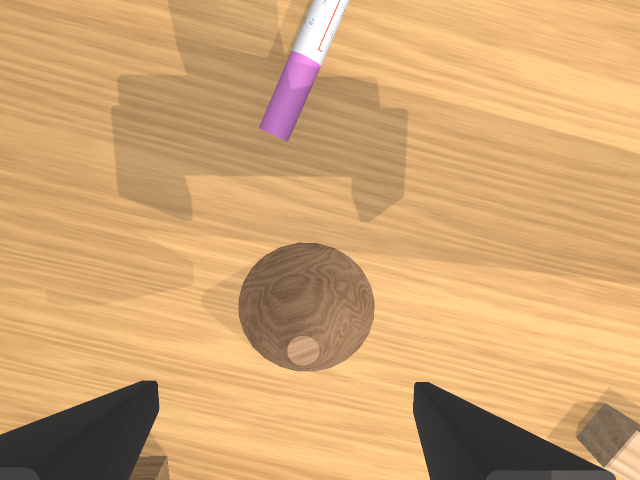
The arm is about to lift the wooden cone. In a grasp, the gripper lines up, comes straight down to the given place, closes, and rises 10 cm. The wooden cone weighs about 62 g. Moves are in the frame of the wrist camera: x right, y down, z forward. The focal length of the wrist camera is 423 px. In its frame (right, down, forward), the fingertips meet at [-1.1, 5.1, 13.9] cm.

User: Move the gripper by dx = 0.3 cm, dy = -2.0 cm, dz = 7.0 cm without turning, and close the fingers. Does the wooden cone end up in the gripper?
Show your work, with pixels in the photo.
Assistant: Open fingertips: [219, 302] and [389, 303]
Their height above the table: 3.2 cm
Way in: clear.
The fingers overlap it by 1.8 cm from their tips.
They meet a corner or a slope.
That's too steep for friction to hold.
Answer: No

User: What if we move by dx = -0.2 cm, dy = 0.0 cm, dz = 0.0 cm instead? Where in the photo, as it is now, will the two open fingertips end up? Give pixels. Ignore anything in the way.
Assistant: [153, 395] and [408, 397]

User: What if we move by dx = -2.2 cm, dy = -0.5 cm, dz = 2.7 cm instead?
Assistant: [128, 356] and [342, 358]
